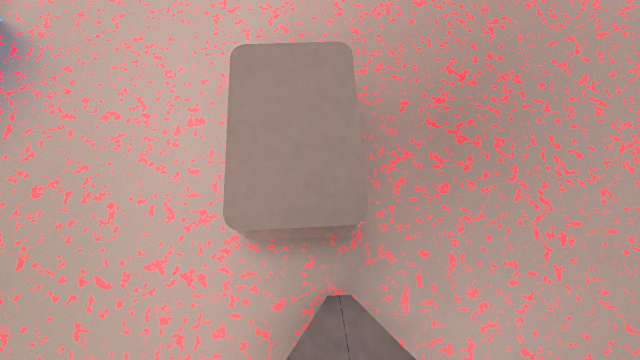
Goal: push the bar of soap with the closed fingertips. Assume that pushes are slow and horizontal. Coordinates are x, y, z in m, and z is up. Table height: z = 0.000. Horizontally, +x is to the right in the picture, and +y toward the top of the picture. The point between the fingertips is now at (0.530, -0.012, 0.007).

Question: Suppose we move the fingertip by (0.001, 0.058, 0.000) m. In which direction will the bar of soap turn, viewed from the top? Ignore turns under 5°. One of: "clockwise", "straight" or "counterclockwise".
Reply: counterclockwise

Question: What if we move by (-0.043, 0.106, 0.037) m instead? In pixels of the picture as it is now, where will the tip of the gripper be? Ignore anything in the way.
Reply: (235, 29)

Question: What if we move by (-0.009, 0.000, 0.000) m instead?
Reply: (316, 305)

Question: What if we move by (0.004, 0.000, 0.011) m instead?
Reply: (351, 307)
